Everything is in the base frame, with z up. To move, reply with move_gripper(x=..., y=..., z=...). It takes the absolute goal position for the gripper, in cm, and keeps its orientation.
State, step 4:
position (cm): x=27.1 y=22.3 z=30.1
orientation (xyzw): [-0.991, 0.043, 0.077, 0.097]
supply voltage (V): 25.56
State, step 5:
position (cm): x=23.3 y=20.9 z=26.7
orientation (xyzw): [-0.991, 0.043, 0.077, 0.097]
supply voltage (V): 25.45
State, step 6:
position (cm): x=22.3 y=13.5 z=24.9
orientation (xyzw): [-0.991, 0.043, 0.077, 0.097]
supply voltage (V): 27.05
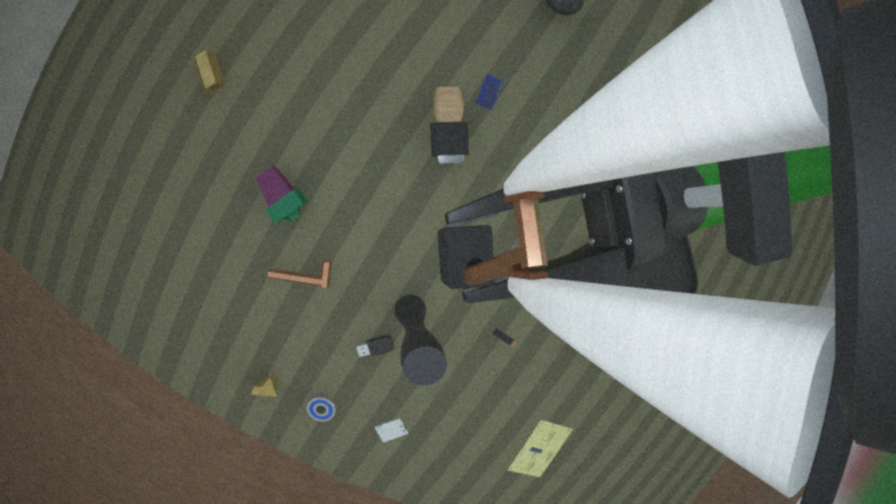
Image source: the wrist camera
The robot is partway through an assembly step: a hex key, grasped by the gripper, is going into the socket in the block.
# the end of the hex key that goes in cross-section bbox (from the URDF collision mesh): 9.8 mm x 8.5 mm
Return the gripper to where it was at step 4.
move_gripper(x=27.1, y=22.3, z=30.1)

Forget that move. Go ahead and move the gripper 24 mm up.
move_gripper(x=22.3, y=13.5, z=27.3)
